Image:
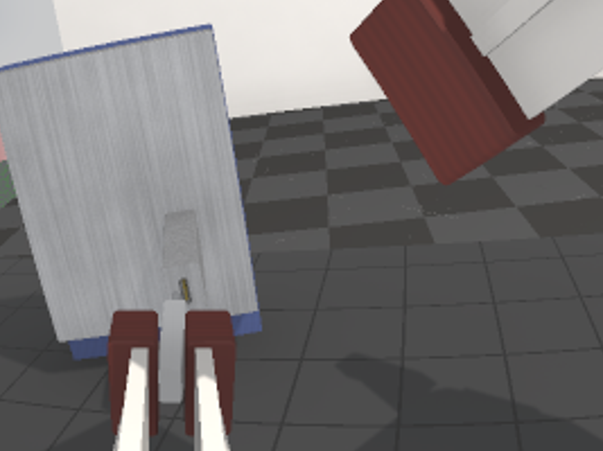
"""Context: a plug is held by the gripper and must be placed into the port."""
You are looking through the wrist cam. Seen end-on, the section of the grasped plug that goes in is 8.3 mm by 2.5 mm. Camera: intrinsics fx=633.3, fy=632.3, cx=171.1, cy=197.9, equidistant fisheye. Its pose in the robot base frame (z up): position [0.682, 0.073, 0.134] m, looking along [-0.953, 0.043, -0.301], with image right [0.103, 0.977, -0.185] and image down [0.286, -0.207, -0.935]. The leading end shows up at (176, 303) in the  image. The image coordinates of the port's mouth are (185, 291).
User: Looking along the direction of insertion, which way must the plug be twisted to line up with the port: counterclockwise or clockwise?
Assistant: counterclockwise

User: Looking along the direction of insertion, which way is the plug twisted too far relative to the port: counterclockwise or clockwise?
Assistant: clockwise

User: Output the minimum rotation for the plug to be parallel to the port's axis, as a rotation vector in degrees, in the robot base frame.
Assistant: [0, -1, 2]

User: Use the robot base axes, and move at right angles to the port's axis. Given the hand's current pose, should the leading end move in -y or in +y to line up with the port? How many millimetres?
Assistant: 2.7 mm +y

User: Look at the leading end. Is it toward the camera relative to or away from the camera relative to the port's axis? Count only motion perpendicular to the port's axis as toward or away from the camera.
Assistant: Away

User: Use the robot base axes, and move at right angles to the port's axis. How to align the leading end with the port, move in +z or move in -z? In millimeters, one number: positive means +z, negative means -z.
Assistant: +0.9

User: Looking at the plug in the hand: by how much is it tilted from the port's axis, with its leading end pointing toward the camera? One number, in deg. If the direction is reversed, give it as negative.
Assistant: +1

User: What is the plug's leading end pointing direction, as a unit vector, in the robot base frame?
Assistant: [-0.99, 0.15, 0.01]

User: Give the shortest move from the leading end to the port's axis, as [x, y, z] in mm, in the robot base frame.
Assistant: [0.3, 2.7, 0.9]

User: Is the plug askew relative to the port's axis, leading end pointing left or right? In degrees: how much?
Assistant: 2° right
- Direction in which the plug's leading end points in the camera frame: [0.04, -0.33, 0.94]
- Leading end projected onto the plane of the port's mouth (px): (176, 295)
